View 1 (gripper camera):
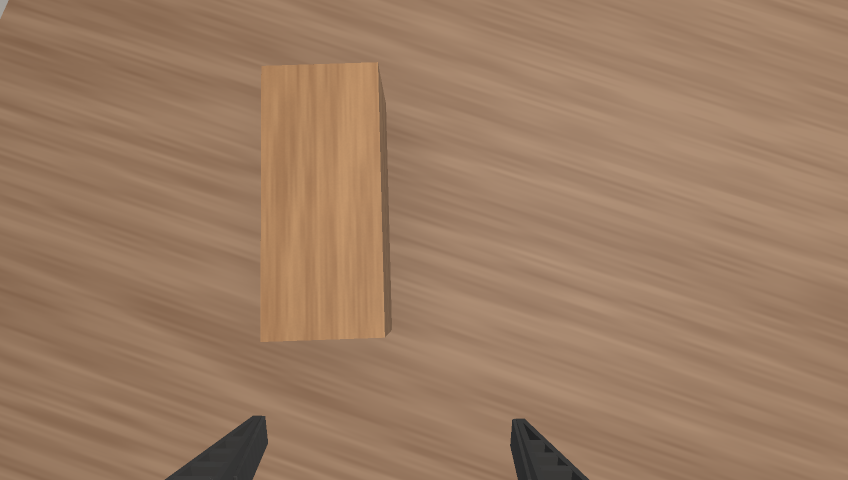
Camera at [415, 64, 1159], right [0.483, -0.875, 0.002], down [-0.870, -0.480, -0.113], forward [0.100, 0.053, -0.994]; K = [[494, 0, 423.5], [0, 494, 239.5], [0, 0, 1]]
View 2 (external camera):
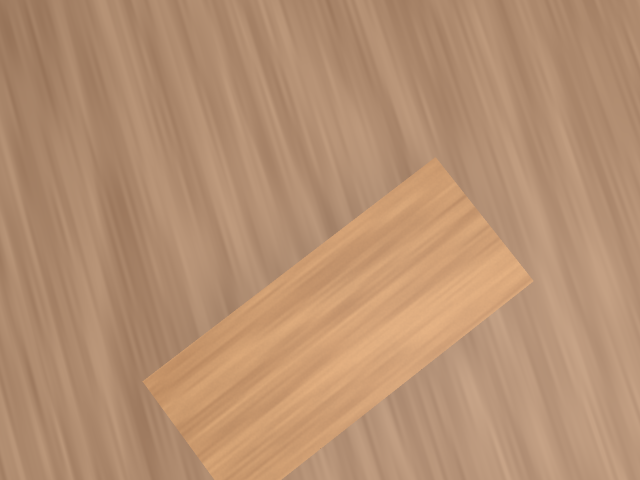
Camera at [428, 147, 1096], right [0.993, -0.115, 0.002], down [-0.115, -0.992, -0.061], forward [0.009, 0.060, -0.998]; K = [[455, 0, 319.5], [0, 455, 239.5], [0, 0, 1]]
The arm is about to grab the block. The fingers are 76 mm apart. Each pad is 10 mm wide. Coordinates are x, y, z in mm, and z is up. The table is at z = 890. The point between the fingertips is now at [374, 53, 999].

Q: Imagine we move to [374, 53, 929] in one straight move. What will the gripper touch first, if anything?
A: Nothing

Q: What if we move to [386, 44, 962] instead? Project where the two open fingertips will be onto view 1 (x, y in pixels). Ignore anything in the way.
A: [331, 387] and [527, 389]

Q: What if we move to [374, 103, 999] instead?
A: [131, 350] and [371, 353]

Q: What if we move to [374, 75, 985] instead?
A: [223, 385] and [445, 388]

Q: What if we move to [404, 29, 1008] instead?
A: [378, 387] and [634, 390]

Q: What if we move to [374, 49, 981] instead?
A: [292, 420] and [510, 422]
